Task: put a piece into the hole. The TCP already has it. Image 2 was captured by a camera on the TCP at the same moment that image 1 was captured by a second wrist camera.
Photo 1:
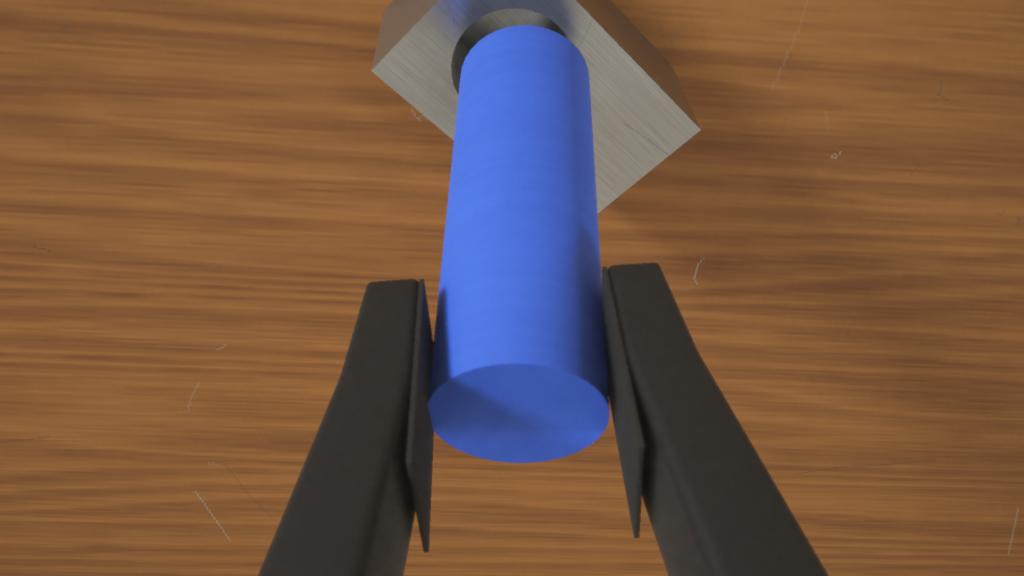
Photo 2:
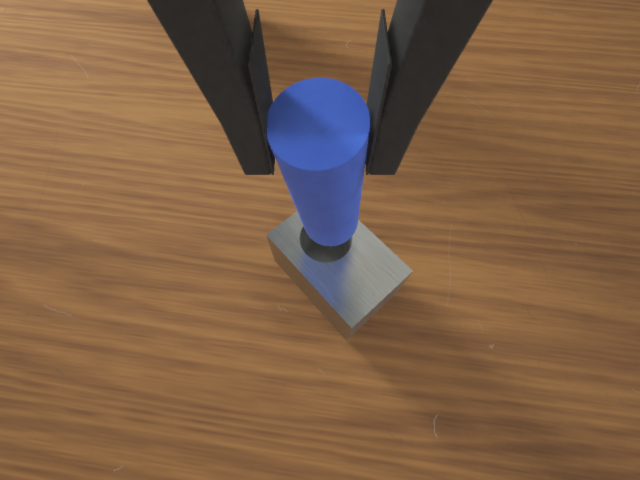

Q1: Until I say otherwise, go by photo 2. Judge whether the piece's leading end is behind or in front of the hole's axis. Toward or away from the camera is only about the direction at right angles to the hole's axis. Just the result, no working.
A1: behind

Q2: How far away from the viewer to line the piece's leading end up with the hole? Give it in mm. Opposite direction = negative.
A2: -4

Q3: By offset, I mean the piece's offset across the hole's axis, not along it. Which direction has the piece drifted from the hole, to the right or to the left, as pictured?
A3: It has drifted to the right.

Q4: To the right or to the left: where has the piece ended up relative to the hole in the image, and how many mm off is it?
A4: To the right, 2 mm

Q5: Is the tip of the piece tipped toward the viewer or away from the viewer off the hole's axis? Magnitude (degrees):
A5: away, 11°

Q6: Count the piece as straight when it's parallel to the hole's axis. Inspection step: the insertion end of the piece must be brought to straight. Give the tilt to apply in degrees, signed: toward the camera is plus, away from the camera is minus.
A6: 11°

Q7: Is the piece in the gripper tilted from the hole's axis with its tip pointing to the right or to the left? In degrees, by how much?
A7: right, 4°

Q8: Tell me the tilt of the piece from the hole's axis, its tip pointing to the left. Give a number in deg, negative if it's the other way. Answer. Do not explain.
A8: -4
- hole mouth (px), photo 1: (513, 69)
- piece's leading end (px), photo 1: (524, 82)
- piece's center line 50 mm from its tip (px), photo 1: (521, 237)
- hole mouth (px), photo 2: (325, 237)
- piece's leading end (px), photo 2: (330, 219)
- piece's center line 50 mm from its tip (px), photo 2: (325, 181)
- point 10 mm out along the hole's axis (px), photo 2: (326, 230)
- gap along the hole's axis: 15 mm
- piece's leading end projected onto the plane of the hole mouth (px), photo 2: (329, 232)
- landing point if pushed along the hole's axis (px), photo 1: (521, 55)
